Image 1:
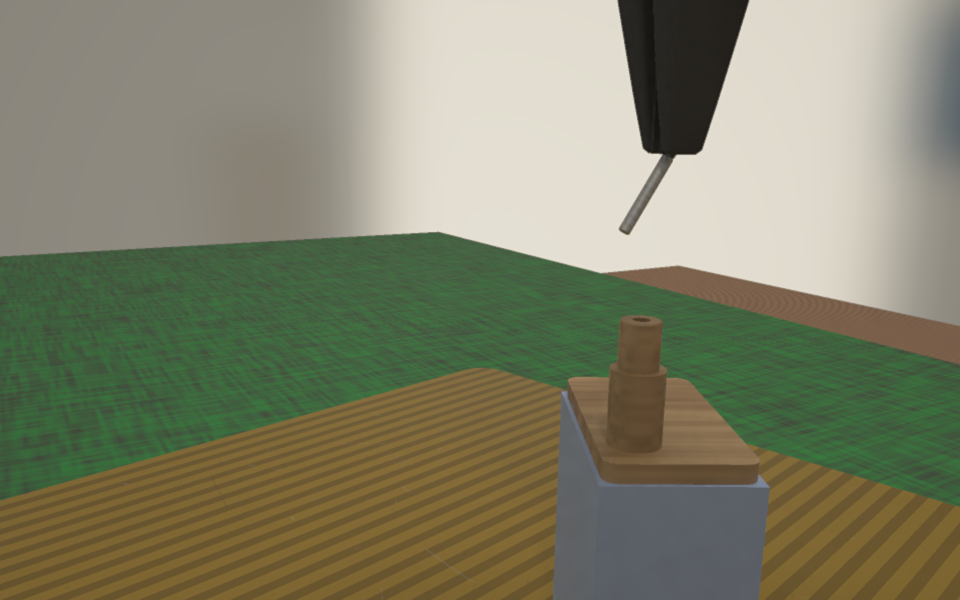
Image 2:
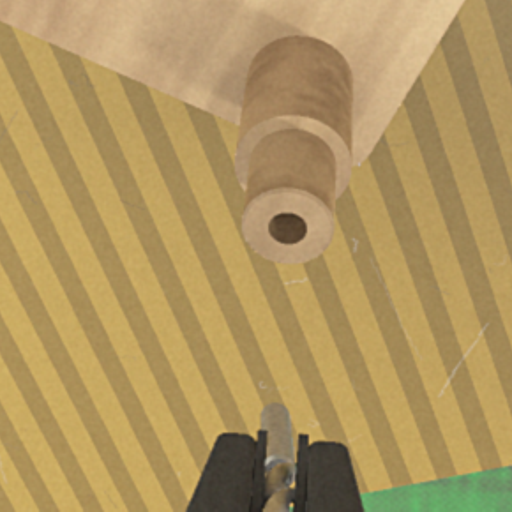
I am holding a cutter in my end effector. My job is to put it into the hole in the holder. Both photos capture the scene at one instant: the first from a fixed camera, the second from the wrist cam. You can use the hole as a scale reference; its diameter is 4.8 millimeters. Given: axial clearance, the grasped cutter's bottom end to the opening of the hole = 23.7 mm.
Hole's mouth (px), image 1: (641, 319)
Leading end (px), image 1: (623, 232)
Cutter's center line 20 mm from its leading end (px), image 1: (663, 165)
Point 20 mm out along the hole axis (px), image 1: (645, 245)
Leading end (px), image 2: (275, 417)
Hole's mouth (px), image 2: (287, 228)
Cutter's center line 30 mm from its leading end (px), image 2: (279, 496)
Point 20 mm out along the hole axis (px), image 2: (278, 340)
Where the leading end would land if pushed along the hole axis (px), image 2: (286, 277)
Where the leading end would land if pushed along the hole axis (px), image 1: (618, 322)
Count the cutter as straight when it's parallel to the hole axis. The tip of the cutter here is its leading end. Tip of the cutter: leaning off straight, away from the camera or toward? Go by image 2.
Away
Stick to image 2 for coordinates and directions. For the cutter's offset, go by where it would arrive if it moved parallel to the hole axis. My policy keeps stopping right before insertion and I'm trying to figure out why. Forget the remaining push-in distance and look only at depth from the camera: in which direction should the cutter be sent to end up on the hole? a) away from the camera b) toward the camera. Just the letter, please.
b
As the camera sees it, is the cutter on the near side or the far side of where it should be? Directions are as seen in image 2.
the far side
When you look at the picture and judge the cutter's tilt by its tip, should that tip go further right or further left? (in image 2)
The tip should go further right.
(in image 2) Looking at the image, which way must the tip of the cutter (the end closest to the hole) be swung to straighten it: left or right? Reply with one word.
right
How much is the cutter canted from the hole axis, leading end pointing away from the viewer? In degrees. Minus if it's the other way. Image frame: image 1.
-18
